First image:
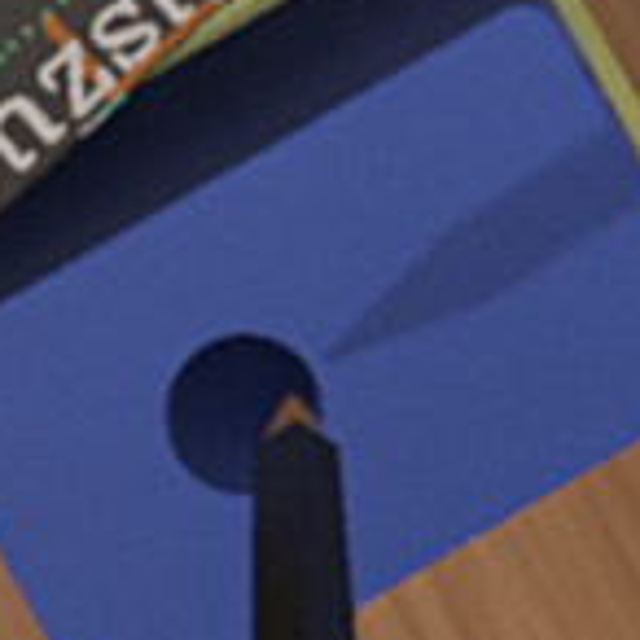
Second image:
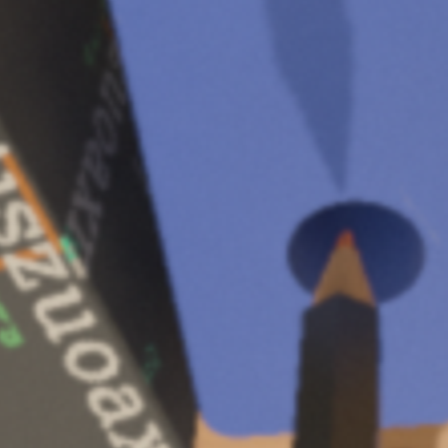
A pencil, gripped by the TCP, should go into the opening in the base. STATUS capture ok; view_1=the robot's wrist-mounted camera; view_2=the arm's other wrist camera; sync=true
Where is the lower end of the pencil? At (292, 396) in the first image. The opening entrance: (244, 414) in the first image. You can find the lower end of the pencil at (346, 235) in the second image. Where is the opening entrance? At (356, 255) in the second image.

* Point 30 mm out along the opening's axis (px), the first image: (234, 601)
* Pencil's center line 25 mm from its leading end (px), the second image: (339, 403)
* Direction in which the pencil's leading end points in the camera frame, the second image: [0.05, -0.49, 0.87]
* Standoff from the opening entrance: 3.3 mm
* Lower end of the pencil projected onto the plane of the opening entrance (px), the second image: (346, 216)
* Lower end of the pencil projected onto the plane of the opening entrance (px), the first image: (292, 380)
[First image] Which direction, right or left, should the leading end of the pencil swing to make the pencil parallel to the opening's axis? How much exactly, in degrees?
Right, 1 degree
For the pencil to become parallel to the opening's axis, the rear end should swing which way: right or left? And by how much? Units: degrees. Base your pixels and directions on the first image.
Left, 1 degree
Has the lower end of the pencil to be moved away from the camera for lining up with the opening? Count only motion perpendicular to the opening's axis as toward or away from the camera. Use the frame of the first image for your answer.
Yes
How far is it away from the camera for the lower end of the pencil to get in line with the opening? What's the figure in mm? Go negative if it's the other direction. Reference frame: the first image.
3.4
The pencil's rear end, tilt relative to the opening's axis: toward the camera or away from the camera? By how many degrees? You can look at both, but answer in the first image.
Toward, 2 degrees
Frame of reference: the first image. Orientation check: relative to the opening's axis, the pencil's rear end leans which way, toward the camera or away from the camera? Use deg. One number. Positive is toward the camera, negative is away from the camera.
2
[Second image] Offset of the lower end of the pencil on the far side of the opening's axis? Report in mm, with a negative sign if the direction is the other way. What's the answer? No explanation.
-5.6
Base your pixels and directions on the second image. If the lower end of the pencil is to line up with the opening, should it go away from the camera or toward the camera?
Away
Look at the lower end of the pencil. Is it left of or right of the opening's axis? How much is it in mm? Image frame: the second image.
Left, 1.0 mm
